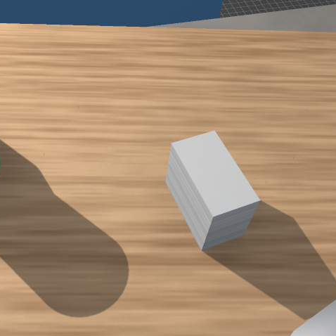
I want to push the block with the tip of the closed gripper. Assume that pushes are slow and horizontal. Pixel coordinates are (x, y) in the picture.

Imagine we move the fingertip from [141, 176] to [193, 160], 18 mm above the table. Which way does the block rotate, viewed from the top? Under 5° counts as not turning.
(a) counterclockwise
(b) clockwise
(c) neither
b
